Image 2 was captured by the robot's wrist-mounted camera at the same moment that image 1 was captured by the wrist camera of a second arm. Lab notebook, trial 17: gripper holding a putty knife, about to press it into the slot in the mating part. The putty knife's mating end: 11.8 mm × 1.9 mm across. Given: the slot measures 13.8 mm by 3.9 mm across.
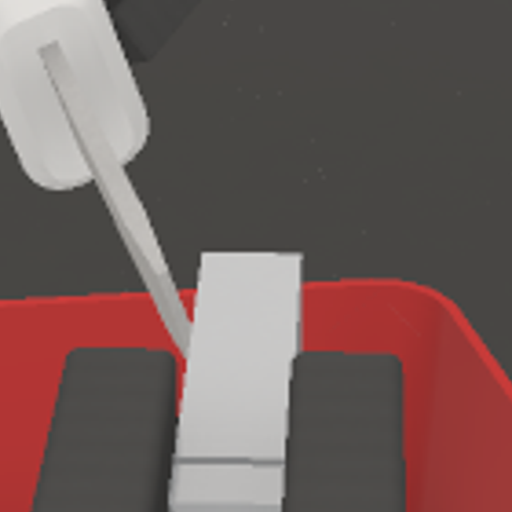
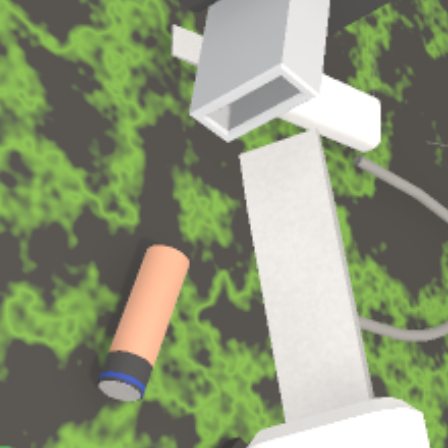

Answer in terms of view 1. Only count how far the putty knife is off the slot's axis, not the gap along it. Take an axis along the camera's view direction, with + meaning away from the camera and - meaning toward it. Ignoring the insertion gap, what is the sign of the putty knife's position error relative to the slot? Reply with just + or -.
+
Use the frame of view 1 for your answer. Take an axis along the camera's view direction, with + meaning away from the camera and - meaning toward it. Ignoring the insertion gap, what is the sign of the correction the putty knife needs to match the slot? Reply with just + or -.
-
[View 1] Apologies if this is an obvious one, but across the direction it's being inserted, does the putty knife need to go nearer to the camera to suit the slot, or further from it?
nearer
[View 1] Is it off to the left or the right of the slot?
left
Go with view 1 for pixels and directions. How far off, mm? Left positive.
5.4 mm
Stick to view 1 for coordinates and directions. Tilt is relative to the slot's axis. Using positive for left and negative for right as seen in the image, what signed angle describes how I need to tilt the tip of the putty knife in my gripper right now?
21°
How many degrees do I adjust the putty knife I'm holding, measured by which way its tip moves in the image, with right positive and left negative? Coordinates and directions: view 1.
-21°
